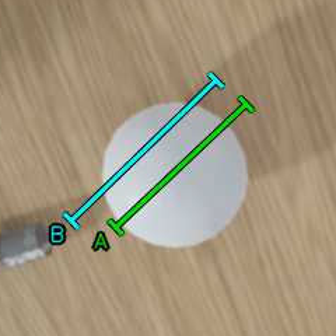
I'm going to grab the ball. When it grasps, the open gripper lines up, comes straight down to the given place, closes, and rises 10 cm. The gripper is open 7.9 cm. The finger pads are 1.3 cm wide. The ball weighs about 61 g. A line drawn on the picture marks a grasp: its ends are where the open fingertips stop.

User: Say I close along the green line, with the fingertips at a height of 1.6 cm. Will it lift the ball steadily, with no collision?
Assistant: Yes.
